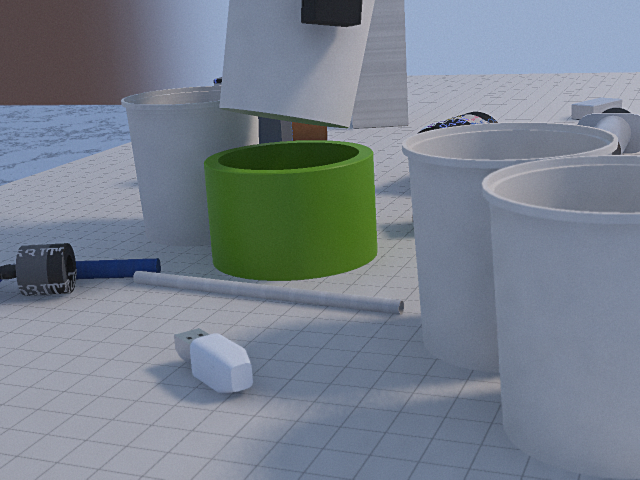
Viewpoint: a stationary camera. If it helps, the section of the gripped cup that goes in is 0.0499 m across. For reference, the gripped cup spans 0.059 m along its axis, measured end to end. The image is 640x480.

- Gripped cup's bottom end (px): (284, 118)
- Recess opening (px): (288, 155)
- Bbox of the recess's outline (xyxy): [218, 142, 359, 170]
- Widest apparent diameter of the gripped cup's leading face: 131 px
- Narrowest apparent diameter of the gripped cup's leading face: 5 px
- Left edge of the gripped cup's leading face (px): (219, 108)
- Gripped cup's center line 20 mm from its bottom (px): (292, 65)
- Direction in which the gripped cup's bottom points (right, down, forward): [-0.15, 0.99, 0.08]
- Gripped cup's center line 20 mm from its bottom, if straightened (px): (281, 65)
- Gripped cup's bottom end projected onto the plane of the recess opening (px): (286, 153)

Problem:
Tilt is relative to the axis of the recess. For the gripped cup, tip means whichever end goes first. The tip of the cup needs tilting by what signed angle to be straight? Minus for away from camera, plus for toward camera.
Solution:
-11°

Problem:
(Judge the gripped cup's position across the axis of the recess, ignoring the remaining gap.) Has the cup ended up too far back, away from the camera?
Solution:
Yes
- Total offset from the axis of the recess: 4.8 mm
